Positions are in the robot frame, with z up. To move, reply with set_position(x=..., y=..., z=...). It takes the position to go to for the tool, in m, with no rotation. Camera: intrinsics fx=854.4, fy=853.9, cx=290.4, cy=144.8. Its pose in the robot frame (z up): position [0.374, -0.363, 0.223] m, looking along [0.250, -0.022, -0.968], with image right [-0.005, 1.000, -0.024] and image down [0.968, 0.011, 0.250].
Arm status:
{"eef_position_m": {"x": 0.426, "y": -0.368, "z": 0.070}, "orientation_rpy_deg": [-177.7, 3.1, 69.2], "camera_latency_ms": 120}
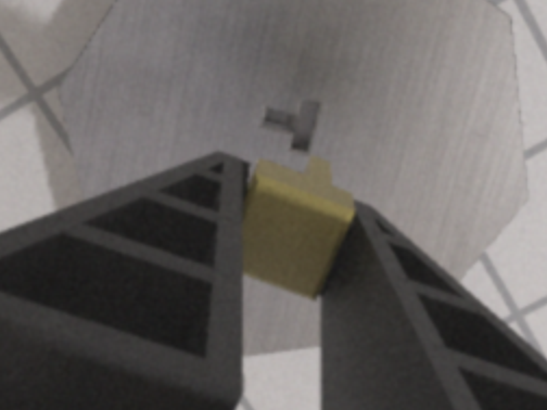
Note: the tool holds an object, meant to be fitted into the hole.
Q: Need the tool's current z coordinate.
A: 0.070

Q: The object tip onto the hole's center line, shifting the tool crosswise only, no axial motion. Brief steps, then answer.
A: Now at {"x": 0.426, "y": -0.368, "z": 0.070}
Move by {"x": -0.002, "y": -0.002, "z": 0.000}
x: 0.426 - 0.002 = 0.424
y: -0.368 - 0.002 = -0.370
z: 0.070 + 0.000 = 0.070
=> set_position(x=0.424, y=-0.370, z=0.070)

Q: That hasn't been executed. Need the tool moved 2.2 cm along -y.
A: set_position(x=0.426, y=-0.390, z=0.070)
